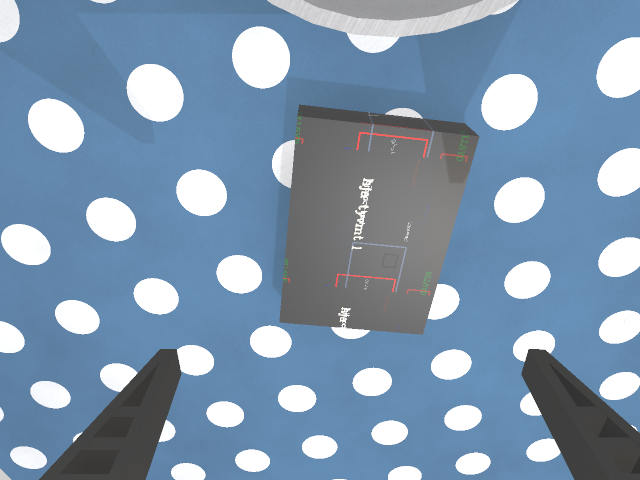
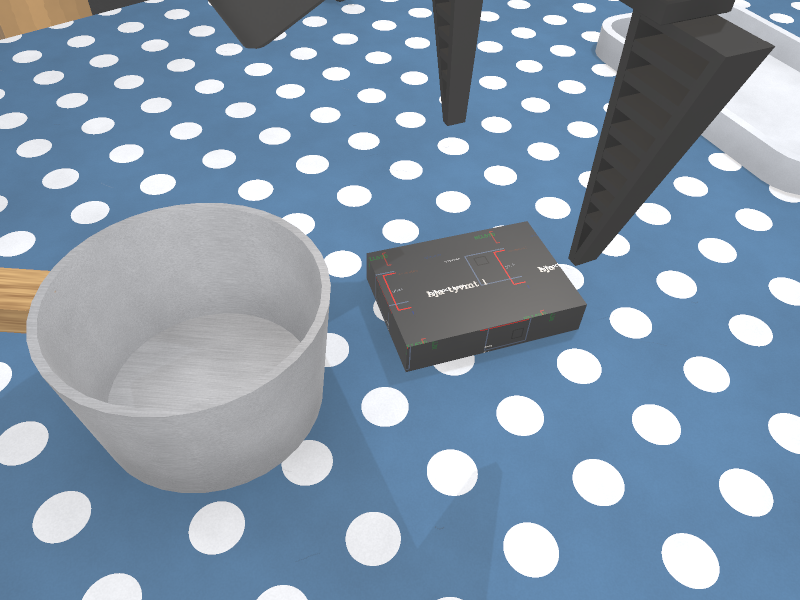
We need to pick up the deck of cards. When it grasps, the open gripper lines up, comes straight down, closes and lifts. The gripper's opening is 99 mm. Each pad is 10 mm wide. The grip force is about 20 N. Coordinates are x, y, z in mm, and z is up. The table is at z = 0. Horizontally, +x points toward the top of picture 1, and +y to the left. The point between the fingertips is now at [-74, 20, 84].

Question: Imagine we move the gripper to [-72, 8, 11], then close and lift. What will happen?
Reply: It's held firmly, and lifts cleanly.

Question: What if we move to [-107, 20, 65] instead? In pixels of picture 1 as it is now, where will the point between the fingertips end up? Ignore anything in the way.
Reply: [346, 390]

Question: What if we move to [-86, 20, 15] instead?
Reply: [340, 267]
